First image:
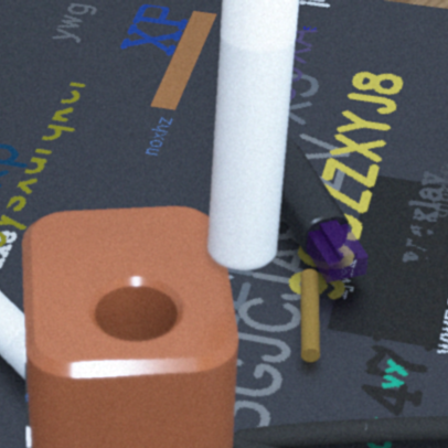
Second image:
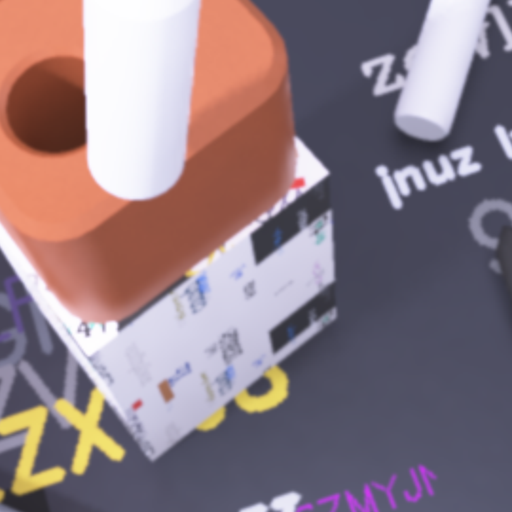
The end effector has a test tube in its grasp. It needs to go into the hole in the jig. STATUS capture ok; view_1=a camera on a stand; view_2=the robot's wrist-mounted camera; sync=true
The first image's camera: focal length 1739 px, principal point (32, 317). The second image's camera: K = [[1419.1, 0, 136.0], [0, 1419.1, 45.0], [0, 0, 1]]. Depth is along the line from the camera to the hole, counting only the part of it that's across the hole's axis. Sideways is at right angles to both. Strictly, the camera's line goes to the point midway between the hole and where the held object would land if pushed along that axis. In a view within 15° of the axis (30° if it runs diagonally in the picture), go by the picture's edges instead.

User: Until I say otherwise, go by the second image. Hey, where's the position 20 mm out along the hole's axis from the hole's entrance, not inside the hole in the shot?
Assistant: (27, 29)
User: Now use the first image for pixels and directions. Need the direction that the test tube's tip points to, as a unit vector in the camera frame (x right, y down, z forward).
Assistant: [0.00, 0.84, 0.55]
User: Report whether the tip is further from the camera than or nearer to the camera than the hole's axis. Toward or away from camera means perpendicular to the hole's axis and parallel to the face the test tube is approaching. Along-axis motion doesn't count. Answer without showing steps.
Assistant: further
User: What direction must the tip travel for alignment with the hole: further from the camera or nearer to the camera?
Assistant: nearer
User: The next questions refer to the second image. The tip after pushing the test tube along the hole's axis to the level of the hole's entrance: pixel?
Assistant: (147, 190)
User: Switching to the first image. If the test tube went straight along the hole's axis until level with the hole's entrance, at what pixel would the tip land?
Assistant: (239, 297)
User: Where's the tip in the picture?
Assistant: (241, 253)
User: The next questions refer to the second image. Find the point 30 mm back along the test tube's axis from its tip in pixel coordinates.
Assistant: (141, 30)
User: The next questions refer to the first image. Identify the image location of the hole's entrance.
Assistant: (136, 308)
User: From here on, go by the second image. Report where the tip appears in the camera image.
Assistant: (136, 159)
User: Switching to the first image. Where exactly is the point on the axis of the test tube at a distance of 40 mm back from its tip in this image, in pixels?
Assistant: (257, 42)
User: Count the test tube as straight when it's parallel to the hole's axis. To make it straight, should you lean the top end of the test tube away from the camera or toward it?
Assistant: toward
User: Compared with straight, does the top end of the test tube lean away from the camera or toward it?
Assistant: away
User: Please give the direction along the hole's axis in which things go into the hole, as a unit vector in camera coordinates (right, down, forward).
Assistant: [0.04, 0.74, 0.68]
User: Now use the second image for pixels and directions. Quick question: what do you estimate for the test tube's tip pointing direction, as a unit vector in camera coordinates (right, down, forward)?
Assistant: [-0.02, 0.52, 0.85]
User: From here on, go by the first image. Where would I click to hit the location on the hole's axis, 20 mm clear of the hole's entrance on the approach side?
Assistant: (135, 221)
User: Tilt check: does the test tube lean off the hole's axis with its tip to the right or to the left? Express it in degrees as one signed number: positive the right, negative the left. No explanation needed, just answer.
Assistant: -1
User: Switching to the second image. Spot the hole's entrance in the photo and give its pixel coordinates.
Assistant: (57, 100)
